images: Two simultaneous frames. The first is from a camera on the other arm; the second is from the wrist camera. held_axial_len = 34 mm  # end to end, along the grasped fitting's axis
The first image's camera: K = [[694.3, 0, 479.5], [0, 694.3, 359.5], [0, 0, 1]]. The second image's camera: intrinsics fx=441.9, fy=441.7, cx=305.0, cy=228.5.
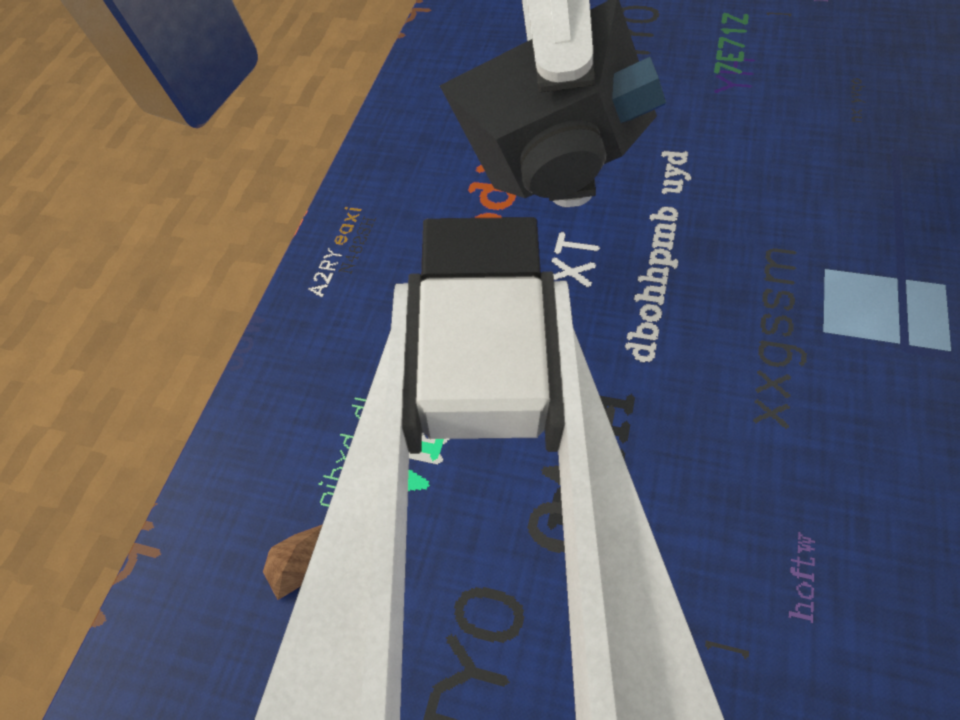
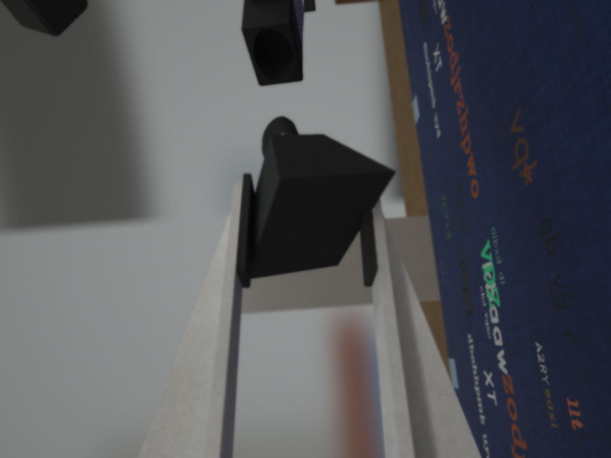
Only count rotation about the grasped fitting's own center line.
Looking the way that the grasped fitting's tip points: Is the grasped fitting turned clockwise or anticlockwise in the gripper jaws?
Clockwise
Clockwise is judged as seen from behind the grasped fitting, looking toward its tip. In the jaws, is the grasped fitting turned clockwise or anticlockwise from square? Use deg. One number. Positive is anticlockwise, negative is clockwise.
-17
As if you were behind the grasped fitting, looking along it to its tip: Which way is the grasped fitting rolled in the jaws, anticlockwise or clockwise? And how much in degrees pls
Clockwise, 17 degrees
